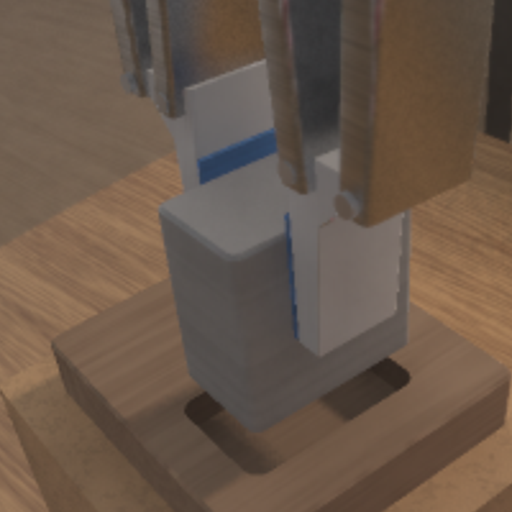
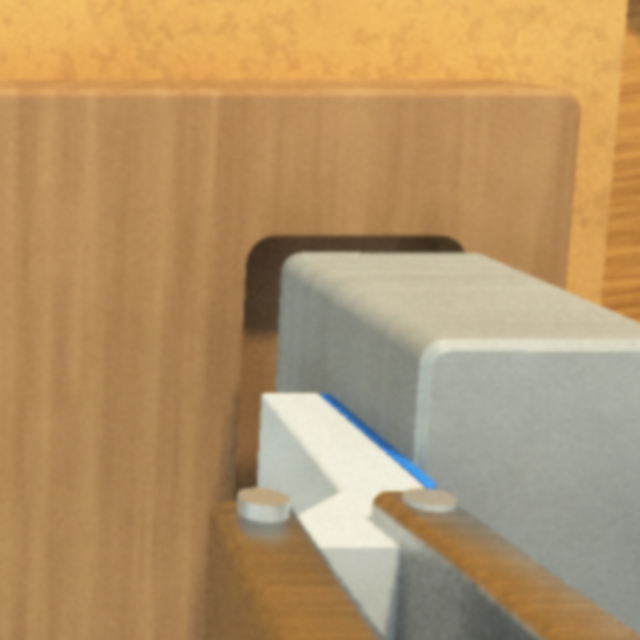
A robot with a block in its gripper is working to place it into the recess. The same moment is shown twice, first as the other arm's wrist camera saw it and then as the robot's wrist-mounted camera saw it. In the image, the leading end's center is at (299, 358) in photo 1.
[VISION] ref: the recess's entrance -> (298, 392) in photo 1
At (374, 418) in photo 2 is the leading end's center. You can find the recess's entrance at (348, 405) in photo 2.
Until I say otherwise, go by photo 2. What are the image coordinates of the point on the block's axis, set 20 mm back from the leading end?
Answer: (436, 469)

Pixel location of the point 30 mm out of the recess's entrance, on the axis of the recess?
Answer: (436, 479)

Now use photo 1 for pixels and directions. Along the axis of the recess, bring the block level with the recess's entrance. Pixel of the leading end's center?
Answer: (302, 389)

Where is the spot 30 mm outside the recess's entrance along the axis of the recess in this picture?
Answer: (289, 294)

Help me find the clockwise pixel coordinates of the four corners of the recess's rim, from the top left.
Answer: (177, 407), (335, 317), (417, 378), (254, 481)

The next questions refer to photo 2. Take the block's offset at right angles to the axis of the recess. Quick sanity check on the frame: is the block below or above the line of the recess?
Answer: Above

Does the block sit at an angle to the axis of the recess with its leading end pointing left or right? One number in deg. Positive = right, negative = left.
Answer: 0.3

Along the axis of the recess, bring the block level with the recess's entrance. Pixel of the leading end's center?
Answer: (347, 396)

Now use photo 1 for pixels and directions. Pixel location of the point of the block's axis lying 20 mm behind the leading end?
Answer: (294, 291)

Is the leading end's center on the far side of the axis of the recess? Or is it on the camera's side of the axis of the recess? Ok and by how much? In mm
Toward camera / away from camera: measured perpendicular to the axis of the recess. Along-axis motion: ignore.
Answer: 1 mm to the far side
